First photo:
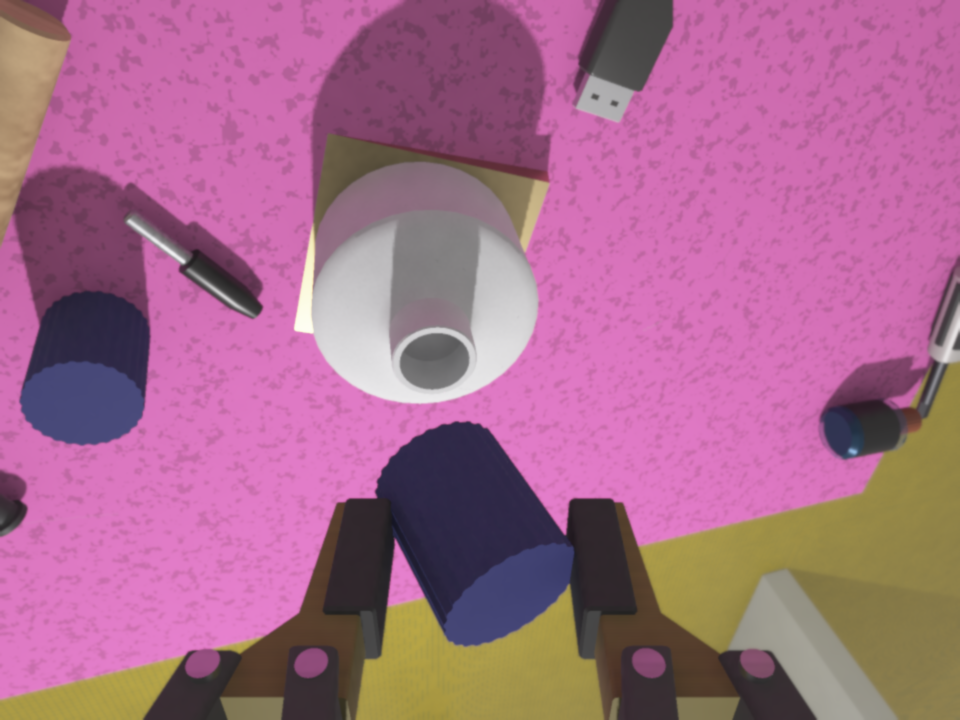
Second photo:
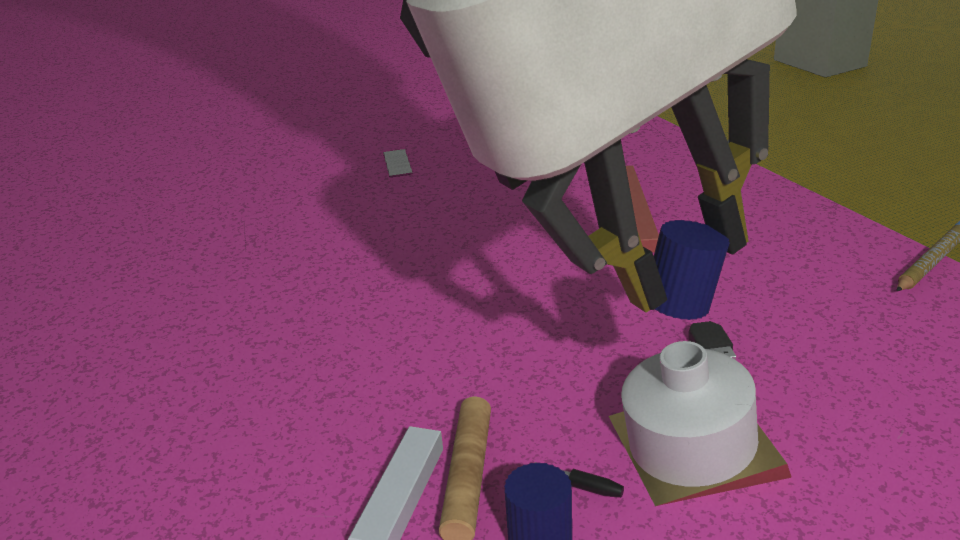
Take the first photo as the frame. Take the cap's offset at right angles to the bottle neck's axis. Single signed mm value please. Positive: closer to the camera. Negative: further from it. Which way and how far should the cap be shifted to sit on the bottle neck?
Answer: 3
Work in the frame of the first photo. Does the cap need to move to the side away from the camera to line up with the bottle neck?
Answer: No
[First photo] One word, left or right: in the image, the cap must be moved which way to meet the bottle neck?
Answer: right
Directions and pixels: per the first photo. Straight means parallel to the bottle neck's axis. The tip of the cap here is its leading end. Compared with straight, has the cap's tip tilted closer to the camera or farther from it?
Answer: Closer to the camera.
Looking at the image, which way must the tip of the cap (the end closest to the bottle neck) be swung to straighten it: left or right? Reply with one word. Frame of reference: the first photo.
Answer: right
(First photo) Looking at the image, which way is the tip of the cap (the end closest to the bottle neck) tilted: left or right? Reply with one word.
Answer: left
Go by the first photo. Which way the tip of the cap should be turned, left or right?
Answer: It should be turned to the right.
